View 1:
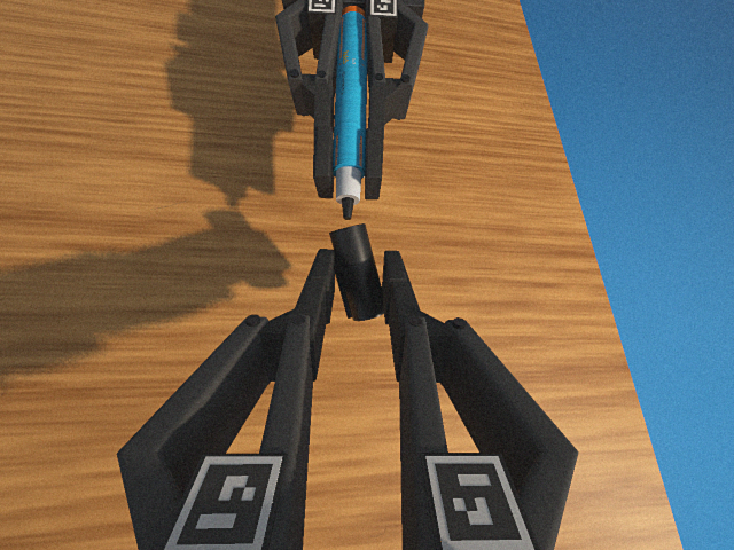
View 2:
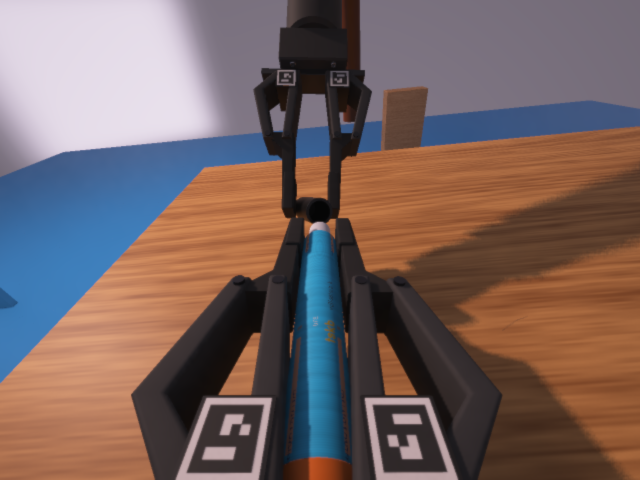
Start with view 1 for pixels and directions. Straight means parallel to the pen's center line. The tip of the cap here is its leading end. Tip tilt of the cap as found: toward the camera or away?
As found, the tip is tilted 18.8° toward the camera.

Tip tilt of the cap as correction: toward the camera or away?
As correction, the tip should be tilted 18.8° away from the camera.

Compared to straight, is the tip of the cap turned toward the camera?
Yes

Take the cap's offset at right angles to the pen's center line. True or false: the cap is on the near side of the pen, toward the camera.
True

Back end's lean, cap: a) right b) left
a
